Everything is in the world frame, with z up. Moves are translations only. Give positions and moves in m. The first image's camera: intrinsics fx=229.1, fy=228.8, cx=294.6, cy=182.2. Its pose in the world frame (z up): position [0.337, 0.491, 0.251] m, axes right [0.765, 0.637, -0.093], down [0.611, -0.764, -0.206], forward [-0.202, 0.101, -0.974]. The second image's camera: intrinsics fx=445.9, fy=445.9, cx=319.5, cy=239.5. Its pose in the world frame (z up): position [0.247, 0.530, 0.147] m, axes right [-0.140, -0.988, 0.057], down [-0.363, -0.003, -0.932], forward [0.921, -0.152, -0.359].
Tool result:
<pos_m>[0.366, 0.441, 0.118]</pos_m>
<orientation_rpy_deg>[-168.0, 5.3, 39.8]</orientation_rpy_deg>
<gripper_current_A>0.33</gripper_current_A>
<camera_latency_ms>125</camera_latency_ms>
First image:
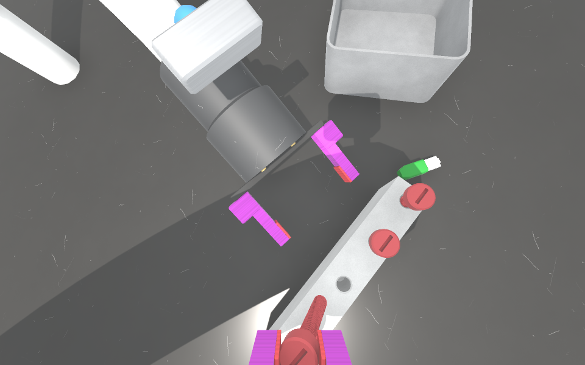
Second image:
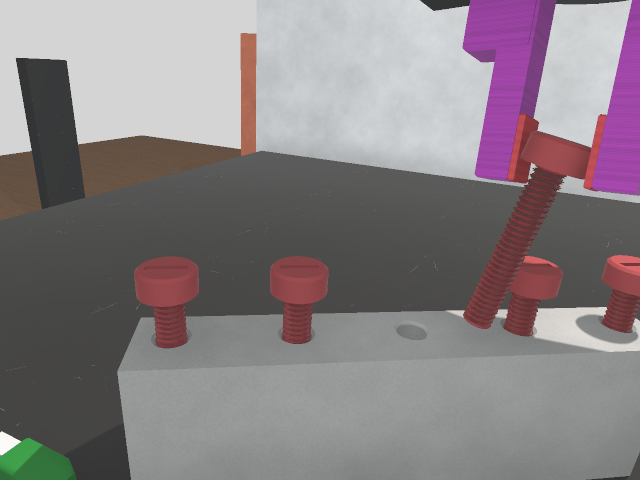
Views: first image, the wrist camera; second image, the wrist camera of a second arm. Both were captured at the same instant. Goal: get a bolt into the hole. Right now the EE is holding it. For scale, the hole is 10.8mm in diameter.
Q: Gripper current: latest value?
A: 0.33 A

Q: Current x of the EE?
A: 0.366
